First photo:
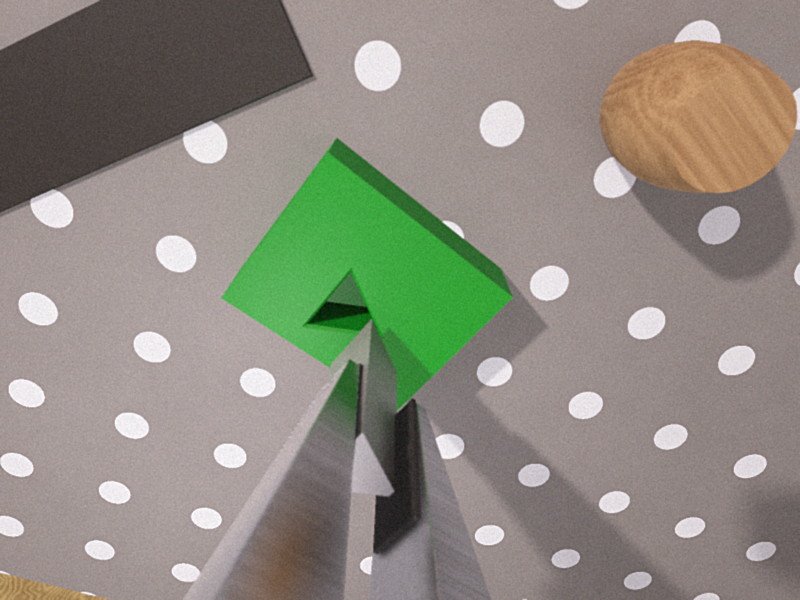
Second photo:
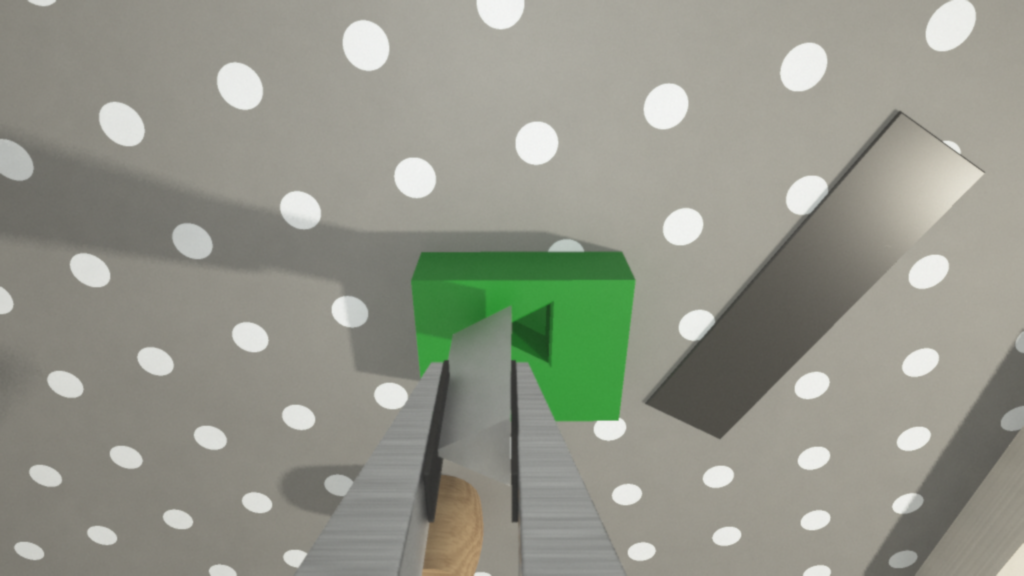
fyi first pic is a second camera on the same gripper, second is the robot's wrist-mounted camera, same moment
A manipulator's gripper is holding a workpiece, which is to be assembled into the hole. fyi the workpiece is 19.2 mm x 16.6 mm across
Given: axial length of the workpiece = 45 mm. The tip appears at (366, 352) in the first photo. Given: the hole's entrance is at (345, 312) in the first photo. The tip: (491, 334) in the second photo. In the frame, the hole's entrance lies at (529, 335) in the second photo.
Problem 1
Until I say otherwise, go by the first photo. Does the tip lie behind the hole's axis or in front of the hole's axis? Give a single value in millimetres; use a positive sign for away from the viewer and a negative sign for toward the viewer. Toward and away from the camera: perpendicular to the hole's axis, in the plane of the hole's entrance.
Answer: +9
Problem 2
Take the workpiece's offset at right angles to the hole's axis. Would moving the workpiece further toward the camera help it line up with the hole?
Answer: Yes
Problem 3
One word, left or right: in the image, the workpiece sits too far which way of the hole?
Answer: right
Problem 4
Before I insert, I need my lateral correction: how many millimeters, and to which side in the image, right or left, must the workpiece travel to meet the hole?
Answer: 7 mm, left
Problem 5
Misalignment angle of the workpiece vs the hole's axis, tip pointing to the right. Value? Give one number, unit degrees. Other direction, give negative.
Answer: -0.4
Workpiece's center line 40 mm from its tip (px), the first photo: (357, 454)
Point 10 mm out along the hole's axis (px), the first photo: (342, 329)
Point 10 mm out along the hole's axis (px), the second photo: (530, 355)
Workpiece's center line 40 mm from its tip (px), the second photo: (484, 434)
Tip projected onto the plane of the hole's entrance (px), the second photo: (492, 324)
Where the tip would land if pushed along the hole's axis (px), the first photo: (367, 341)
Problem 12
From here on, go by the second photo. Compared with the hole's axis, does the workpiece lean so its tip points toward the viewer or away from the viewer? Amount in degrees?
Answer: Away, 0.1 degrees
